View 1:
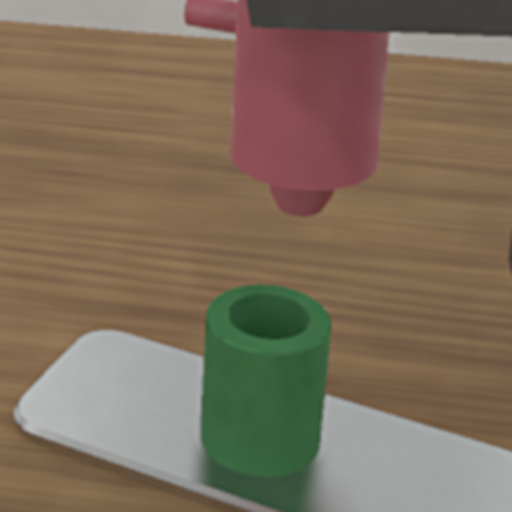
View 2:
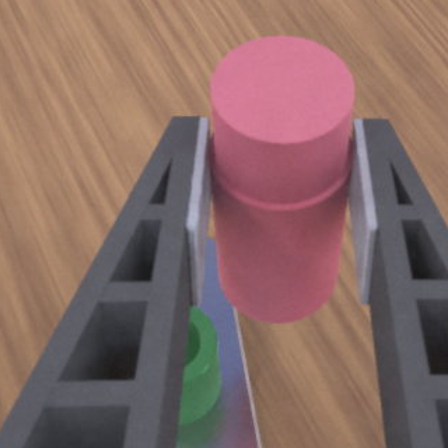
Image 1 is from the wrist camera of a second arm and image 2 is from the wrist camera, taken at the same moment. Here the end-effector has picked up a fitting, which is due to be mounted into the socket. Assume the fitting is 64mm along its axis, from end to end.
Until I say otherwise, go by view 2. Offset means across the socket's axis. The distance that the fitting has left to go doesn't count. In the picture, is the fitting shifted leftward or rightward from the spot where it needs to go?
It's shifted rightward.

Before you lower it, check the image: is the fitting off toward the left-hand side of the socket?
No

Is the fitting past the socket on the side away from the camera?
Yes

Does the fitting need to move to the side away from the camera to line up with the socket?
No

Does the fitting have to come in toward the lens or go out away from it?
in
